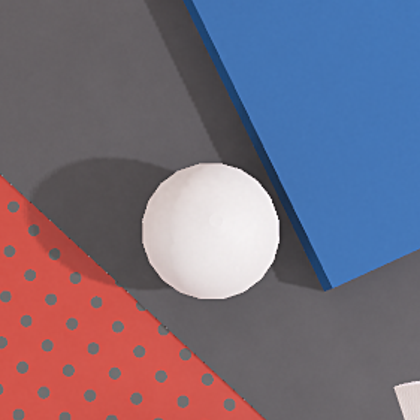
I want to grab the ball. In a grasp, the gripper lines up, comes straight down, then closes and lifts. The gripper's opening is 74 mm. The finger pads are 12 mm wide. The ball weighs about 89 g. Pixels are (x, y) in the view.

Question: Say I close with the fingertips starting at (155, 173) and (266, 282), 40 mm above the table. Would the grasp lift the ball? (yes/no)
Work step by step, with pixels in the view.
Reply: Way in: clear.
The fingers overlap it by 26 mm from their tips.
Width at the pads: 63 mm
Once gripped, the pads press on it about 10° from head-on.
Weight: about 89 g
Center of mass: (210, 231), 1 mm horizontally from the middle of where it's gripped
The pads can hold that.
Answer: yes
